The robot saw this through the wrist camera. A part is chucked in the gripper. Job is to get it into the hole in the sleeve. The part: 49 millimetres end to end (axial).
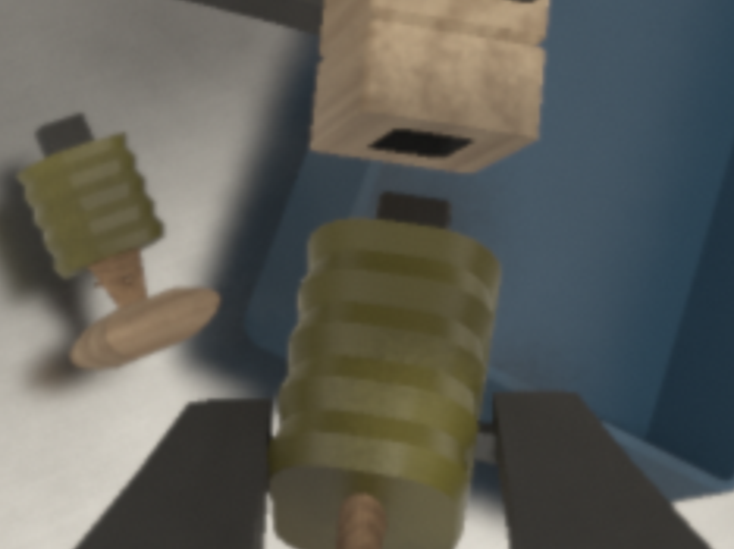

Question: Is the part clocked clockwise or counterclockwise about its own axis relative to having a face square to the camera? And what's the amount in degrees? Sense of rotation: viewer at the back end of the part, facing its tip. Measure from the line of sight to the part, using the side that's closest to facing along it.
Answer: 3° counterclockwise

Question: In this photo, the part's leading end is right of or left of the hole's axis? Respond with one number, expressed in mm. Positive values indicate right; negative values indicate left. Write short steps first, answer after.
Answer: Tip at [414, 221], hole at [420, 144]
Gap along the axis ≈ 7.5 mm
Pushed straight in, it lands at [421, 138]
Its miss has a component of 1.1 px right
Scale that way ≈ 11.18 px/mm
Offset = 1.1 / 11.18 = 0.1 mm
Answer: 0.1

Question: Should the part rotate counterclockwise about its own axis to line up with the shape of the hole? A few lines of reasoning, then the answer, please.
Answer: Across its tip, its midline runs from [380, 216] to [449, 226]
Matched to the hole, that would run from [382, 210] to [447, 231]
So it's rolled about 18° counterclockwise
Answer: No

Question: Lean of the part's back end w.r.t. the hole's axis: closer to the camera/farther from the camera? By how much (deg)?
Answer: 20° closer

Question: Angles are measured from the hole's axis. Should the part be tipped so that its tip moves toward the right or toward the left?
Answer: Its tip should move toward the left.

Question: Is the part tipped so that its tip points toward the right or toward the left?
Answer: Its tip points toward the right.

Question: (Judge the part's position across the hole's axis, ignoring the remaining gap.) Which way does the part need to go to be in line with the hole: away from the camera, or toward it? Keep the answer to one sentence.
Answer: It needs to go away from the camera.

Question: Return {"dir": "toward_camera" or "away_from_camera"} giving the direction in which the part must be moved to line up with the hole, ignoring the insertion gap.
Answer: {"dir": "away_from_camera"}

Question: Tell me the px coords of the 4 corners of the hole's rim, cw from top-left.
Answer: [364, 148], [396, 127], [479, 139], [442, 159]

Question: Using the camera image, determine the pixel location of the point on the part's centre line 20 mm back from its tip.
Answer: [379, 424]

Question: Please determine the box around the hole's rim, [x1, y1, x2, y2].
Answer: [364, 127, 479, 159]

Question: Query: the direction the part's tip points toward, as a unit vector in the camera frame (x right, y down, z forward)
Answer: [0.15, -0.88, 0.46]

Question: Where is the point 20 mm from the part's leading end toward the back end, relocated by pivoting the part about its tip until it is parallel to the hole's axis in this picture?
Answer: [395, 446]

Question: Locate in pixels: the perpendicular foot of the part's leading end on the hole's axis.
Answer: [413, 225]

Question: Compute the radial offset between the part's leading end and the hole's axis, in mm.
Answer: 2.4
